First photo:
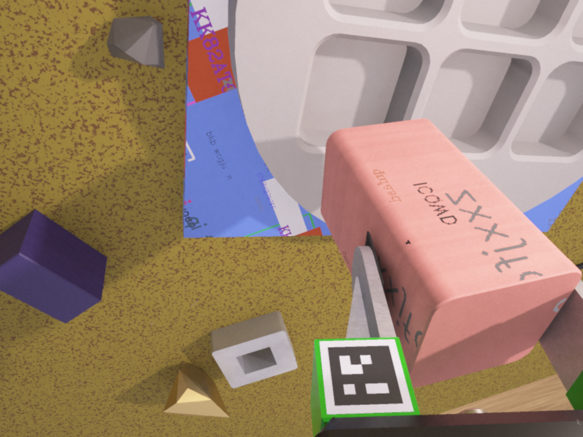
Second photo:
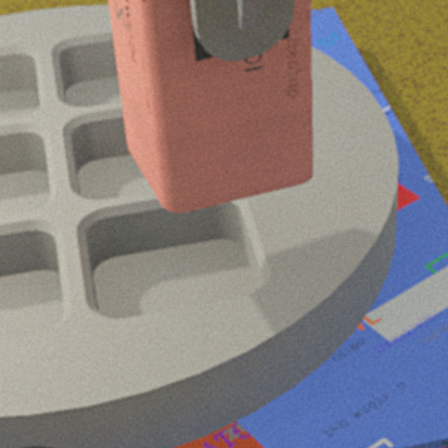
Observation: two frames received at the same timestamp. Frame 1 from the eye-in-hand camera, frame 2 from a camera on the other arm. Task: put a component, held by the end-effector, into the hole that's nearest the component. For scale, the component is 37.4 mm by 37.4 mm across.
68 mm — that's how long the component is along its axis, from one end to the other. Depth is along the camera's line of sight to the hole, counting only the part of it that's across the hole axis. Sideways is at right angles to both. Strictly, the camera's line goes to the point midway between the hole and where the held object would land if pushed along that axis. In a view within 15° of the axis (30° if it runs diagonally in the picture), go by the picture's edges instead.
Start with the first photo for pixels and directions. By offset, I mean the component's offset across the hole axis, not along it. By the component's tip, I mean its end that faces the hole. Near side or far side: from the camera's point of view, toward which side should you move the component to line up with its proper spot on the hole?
Near side
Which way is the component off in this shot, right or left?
It's off to the left.
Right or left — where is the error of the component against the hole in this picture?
Left
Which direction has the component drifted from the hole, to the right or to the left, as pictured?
It has drifted to the left.
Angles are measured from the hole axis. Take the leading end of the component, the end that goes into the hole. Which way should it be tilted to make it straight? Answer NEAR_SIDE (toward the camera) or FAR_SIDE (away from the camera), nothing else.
FAR_SIDE
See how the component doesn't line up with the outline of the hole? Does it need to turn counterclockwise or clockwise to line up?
clockwise
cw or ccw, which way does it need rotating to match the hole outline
cw
